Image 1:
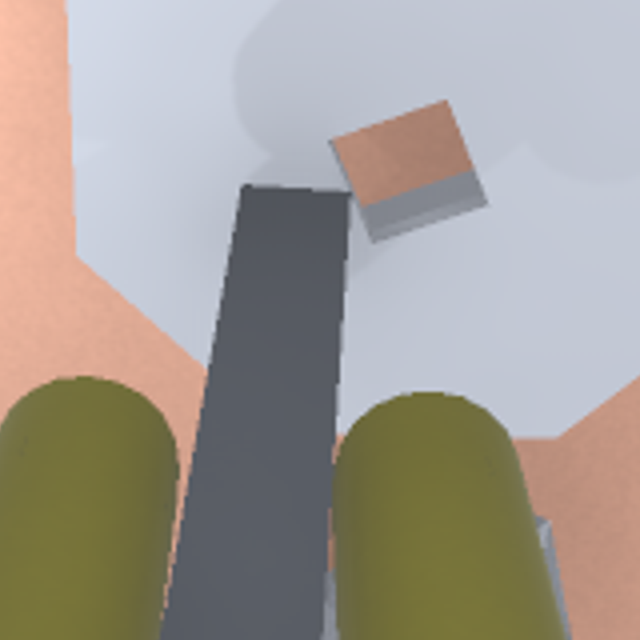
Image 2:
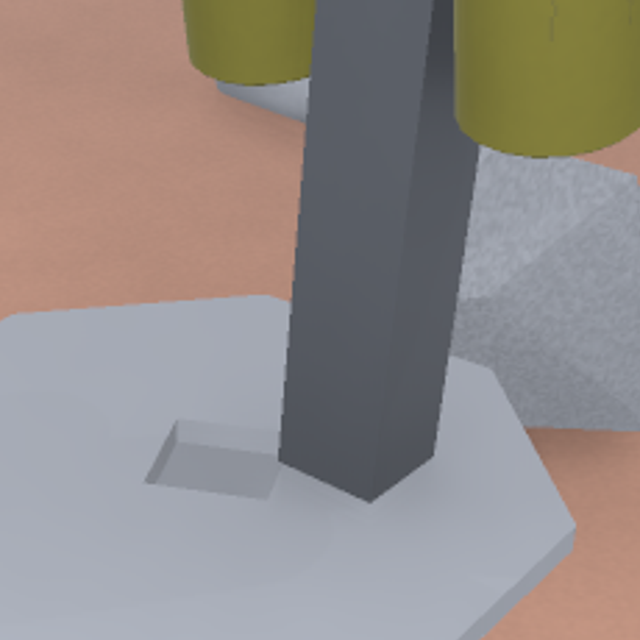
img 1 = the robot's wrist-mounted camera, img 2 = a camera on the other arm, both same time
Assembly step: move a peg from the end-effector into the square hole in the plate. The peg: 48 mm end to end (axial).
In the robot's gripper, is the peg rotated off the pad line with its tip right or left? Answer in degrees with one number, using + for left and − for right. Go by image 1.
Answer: -3

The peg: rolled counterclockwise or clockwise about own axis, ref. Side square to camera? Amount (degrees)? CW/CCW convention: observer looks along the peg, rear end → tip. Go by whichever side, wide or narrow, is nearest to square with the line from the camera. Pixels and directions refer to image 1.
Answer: 3° counterclockwise

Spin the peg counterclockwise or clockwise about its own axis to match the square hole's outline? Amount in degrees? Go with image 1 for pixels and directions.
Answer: 24° counterclockwise

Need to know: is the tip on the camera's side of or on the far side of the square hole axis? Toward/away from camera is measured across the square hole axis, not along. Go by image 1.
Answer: Far side

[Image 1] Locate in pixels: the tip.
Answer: [294, 235]

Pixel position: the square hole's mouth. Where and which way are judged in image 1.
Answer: [409, 173]

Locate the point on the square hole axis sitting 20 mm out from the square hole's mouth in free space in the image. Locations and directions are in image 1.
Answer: [422, 336]

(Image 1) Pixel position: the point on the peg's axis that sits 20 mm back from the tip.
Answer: [272, 412]

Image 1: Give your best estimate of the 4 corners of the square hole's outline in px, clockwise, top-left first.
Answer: [327, 140], [447, 99], [489, 205], [372, 244]

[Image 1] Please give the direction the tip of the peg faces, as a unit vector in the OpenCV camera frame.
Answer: [0.07, -0.42, 0.90]

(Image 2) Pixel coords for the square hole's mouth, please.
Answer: [220, 457]

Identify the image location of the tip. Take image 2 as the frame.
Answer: [355, 458]

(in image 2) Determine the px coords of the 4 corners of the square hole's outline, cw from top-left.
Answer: [176, 418], [295, 433], [267, 500], [143, 482]

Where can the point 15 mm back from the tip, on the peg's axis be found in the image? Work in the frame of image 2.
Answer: [380, 246]

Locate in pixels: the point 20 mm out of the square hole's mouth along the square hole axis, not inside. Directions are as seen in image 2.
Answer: [223, 168]

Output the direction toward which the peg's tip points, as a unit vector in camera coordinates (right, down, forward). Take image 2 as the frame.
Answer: [0.01, 0.78, 0.62]

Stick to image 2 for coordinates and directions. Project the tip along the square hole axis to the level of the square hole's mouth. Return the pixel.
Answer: [355, 463]

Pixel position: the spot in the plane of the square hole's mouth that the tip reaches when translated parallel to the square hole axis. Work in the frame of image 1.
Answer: [294, 233]

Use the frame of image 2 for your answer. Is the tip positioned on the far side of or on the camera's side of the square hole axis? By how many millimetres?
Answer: 0.3 mm to the camera's side

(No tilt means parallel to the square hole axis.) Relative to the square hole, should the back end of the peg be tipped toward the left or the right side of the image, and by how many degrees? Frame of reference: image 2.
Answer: Toward the left side, 2 degrees

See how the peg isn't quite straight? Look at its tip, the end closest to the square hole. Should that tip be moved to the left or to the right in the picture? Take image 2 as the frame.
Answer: Right

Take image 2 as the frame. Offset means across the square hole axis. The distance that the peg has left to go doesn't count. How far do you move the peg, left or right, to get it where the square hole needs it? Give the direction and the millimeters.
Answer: 8.8 mm left

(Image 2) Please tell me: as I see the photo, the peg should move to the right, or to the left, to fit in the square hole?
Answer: To the left
